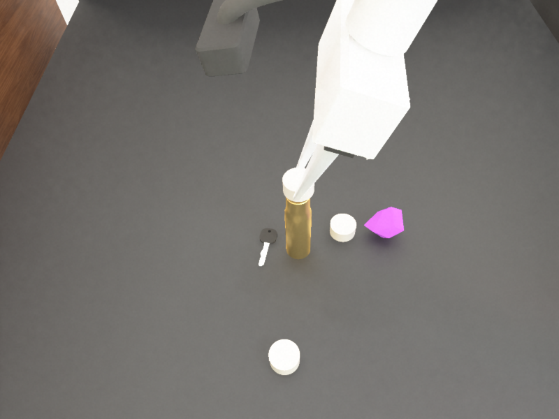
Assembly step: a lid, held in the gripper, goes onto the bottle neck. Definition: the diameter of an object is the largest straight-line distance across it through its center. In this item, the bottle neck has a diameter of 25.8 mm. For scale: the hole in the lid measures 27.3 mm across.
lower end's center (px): x=298, y=189
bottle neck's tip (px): x=297, y=194
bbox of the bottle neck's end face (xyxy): [286, 185, 309, 203]
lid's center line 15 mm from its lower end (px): x=298, y=180
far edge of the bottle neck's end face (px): x=297, y=185
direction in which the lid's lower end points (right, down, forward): [0.04, 0.59, 0.81]
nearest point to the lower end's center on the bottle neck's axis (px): x=297, y=190
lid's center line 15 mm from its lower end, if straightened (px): x=298, y=180
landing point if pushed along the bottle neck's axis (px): x=298, y=194

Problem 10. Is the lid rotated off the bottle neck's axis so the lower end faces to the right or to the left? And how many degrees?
0 degrees
